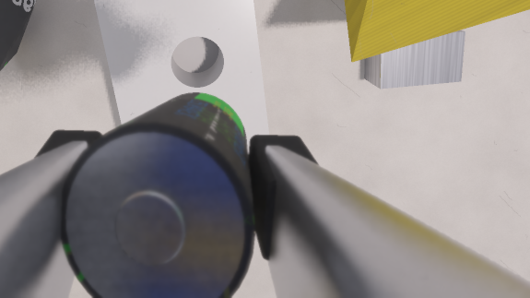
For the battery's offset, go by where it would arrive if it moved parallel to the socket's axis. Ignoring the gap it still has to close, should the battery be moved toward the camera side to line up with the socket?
No
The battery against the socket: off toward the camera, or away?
toward the camera
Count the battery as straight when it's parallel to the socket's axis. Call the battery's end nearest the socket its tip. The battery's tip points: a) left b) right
b
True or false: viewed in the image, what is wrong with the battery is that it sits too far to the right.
False
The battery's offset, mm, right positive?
-3.9 mm
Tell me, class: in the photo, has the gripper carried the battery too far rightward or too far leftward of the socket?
It has carried it too far leftward.
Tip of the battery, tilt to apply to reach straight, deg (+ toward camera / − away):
17°
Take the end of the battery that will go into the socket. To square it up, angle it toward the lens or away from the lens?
Toward the lens
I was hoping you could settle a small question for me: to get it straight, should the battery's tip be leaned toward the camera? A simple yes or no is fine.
Yes
